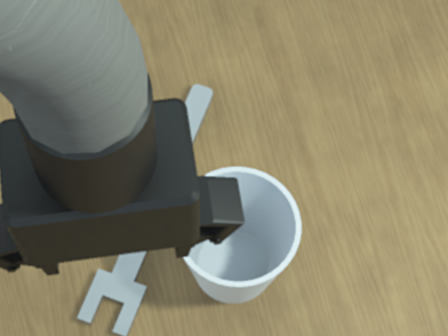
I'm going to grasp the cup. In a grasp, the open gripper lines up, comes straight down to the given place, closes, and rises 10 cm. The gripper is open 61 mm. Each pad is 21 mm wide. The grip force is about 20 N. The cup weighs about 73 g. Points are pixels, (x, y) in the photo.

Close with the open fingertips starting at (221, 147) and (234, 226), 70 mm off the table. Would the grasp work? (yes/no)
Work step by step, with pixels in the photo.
Way in: clear.
The fingers overlap it by 20 mm from their tips.
Width at the pads: 7 mm
Once gripped, the pads press on it about 10° from head-on.
Weight: about 73 g
Center of mass: (235, 247), 40 mm horizontally from the middle of where it's gripped
The pads can hold that.
Answer: yes
